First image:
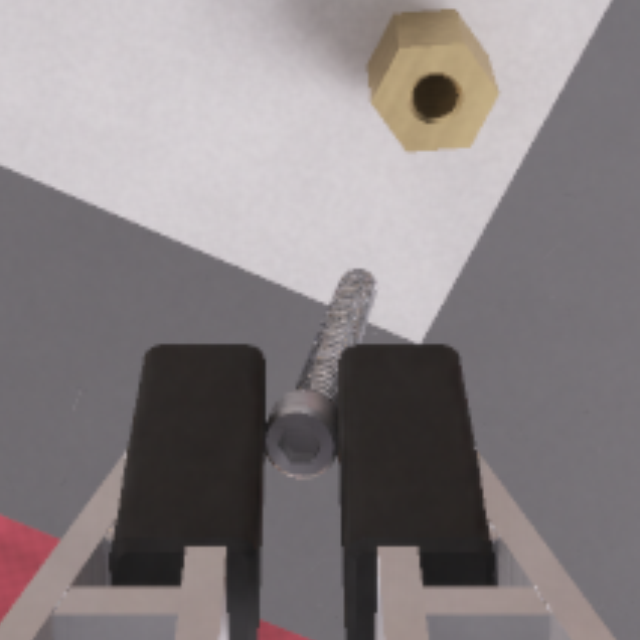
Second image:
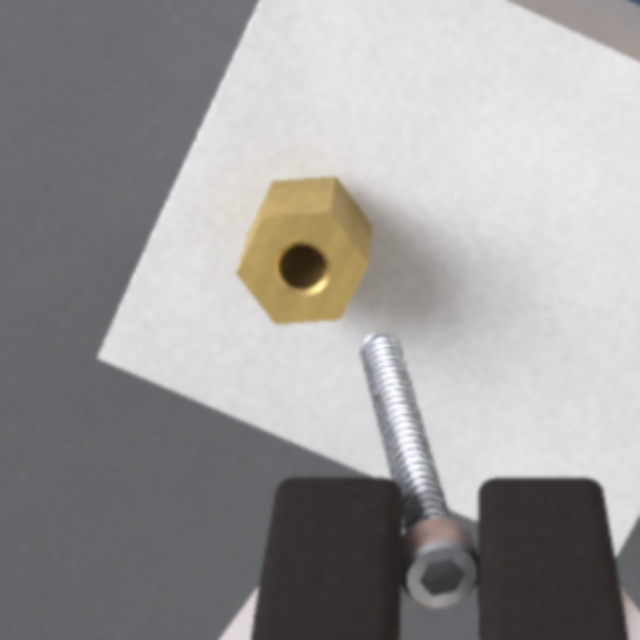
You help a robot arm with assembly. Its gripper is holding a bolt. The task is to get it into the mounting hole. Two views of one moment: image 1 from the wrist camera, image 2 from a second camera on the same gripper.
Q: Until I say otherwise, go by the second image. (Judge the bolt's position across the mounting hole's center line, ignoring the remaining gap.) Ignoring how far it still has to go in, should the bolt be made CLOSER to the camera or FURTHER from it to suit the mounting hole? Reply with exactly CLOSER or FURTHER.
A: FURTHER

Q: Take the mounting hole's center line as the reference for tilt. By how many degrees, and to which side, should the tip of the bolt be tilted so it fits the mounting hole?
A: 11° to the right

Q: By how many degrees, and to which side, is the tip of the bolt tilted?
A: 11° to the left

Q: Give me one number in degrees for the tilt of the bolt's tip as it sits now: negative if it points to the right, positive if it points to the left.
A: +11°

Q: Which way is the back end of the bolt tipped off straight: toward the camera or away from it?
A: The back end is tipped away from the camera.

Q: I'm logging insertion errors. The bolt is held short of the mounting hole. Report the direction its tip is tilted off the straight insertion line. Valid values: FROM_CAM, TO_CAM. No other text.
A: TO_CAM

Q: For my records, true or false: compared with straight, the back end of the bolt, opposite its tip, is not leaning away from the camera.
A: False

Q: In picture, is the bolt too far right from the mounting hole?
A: Yes

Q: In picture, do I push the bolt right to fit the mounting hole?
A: No

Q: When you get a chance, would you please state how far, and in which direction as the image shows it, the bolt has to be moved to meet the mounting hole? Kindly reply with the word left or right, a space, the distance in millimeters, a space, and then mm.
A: left 6.8 mm
